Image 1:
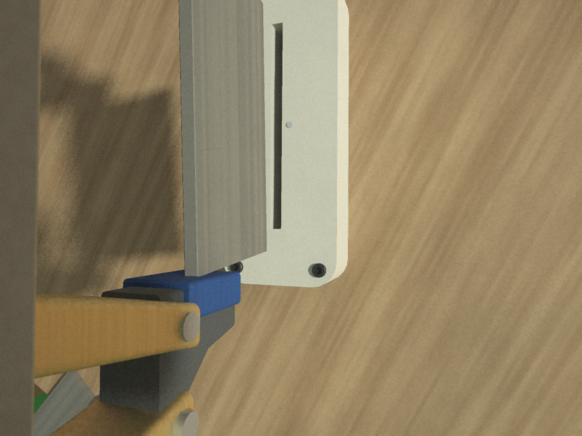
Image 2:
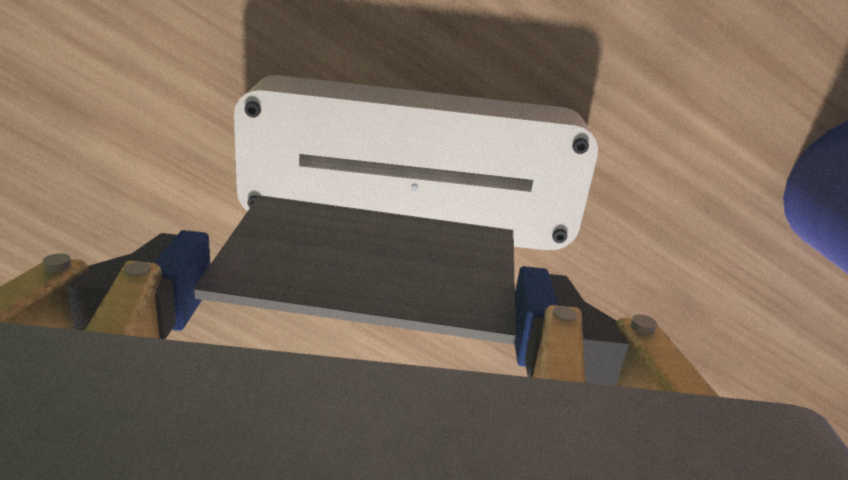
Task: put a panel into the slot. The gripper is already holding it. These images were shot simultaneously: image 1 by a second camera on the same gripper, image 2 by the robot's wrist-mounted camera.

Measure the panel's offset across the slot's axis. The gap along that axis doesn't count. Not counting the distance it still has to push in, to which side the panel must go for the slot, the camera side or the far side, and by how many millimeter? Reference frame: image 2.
To the camera side, 4.4 mm.

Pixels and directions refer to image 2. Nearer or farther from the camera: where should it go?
nearer

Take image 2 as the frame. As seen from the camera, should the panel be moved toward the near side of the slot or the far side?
near

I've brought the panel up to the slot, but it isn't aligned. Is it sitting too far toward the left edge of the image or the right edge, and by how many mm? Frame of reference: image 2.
The left edge, 6.3 mm

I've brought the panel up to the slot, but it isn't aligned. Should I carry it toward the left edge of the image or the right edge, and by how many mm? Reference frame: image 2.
The right edge, 6.3 mm

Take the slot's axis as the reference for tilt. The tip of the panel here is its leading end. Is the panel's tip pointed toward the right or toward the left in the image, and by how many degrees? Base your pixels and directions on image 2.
Toward the right, 3°

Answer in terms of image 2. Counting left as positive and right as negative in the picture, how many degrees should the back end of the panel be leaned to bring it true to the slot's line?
-3°

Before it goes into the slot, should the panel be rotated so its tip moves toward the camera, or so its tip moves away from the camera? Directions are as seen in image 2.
It should be rotated so its tip moves away from the camera.

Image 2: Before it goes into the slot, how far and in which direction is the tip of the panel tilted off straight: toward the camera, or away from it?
5° toward the camera

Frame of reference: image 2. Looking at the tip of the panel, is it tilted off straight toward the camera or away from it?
Toward
